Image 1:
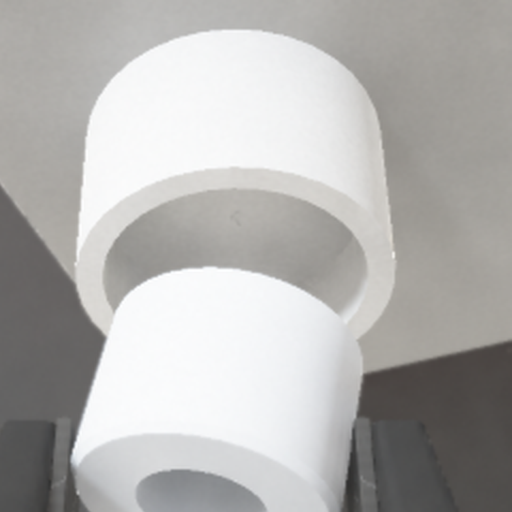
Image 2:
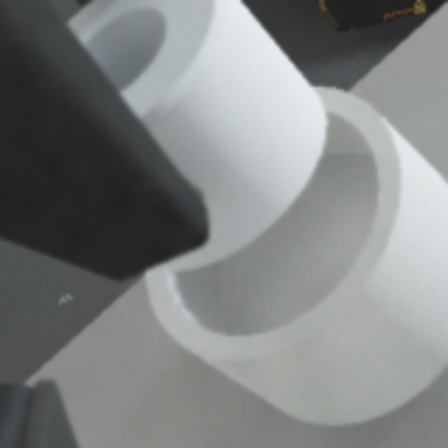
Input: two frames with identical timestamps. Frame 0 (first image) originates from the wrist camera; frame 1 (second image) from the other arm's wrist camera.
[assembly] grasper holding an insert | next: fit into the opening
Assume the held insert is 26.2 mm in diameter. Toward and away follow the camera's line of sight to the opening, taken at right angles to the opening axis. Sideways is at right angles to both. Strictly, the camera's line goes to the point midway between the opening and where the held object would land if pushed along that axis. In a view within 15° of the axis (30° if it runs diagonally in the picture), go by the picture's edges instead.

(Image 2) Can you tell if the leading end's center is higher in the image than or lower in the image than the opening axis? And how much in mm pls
1 mm higher
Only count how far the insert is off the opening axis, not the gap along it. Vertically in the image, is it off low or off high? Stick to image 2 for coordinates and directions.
High
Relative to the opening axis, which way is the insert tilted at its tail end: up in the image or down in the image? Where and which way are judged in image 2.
Up
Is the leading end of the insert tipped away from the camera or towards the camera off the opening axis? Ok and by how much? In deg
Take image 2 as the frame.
9.2° towards
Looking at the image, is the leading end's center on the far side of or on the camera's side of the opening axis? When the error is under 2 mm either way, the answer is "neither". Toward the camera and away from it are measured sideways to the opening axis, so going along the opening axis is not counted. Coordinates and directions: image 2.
neither
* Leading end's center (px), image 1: (236, 354)
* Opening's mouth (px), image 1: (235, 284)
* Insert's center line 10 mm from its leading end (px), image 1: (218, 433)
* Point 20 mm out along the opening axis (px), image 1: (237, 437)
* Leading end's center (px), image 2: (223, 172)
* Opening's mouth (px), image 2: (268, 219)
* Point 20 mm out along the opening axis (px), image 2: (160, 131)
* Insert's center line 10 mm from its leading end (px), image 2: (166, 111)
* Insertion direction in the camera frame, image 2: [0.45, 0.36, 0.81]
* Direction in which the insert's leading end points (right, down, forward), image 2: [0.48, 0.52, 0.71]
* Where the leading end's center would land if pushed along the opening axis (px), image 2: (276, 216)
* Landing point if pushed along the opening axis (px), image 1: (235, 277)
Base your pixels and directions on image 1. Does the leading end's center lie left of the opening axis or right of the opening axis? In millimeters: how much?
0 mm
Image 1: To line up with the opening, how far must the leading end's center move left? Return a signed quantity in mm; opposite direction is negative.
0
